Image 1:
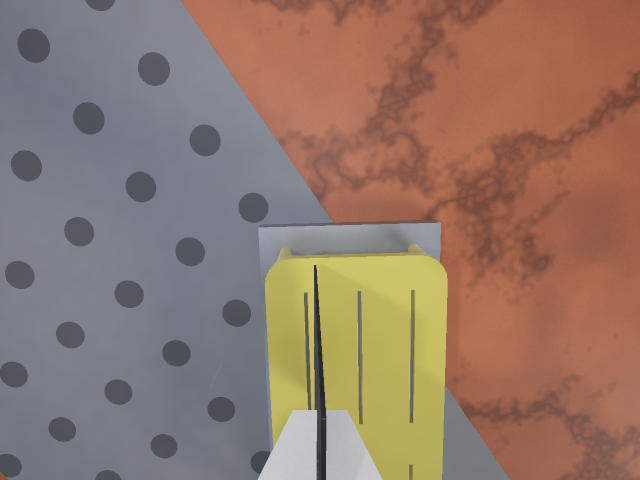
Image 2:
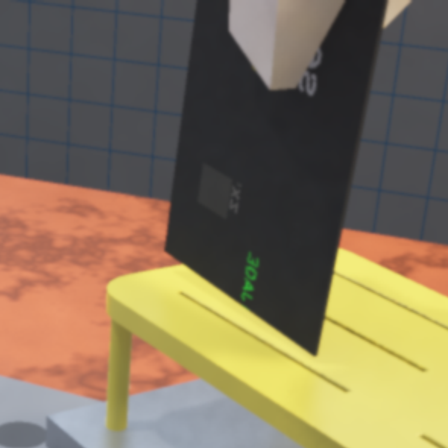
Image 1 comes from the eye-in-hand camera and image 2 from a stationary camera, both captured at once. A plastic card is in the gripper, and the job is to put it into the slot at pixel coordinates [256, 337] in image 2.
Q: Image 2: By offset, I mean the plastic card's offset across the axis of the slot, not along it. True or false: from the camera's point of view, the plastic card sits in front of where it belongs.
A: False

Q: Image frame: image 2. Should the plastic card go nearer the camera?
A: Yes

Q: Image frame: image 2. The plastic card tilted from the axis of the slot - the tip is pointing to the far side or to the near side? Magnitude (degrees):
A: 2 degrees to the far side

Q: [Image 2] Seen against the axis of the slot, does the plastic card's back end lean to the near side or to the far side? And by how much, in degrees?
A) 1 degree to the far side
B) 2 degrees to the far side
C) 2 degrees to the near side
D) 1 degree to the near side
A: C

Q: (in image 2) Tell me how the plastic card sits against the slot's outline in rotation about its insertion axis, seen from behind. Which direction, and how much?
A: Clockwise, 2 degrees

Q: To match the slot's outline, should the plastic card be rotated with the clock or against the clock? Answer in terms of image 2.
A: against

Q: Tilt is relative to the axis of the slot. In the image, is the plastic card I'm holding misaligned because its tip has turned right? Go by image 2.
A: No

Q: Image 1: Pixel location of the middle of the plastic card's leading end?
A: (315, 334)

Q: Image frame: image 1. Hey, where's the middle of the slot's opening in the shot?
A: (307, 361)

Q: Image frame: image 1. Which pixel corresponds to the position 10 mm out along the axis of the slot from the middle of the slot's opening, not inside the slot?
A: (307, 373)

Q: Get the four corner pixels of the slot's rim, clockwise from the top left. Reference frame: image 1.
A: (303, 295), (307, 295), (311, 423), (308, 423)

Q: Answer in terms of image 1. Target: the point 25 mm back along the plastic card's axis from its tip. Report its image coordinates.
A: (316, 370)

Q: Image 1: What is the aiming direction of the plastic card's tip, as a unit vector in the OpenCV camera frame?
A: [-0.03, -0.25, 0.97]

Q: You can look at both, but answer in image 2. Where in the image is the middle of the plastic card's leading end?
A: (234, 300)

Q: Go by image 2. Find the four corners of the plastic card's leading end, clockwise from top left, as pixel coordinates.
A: (167, 254), (170, 253), (312, 353), (309, 354)

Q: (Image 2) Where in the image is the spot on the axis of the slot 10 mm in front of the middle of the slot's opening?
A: (261, 290)

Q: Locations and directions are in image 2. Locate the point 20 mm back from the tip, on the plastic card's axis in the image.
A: (249, 210)

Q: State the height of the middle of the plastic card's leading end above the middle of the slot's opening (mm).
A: 3

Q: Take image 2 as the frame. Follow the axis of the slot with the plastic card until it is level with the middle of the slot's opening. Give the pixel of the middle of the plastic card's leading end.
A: (233, 313)

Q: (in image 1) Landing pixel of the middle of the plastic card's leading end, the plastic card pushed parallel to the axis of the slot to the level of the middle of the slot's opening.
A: (315, 331)

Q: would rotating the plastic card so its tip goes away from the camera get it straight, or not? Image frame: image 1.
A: yes

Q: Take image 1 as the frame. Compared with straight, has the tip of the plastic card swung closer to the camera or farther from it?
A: closer

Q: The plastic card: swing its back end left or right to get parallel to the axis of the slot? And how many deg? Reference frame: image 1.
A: 2 degrees left

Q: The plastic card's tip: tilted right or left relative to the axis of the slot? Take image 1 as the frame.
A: Left
